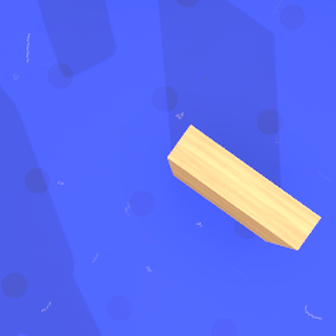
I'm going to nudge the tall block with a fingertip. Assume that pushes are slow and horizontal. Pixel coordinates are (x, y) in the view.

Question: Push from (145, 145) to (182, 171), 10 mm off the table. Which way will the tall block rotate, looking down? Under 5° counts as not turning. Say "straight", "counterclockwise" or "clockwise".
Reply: straight
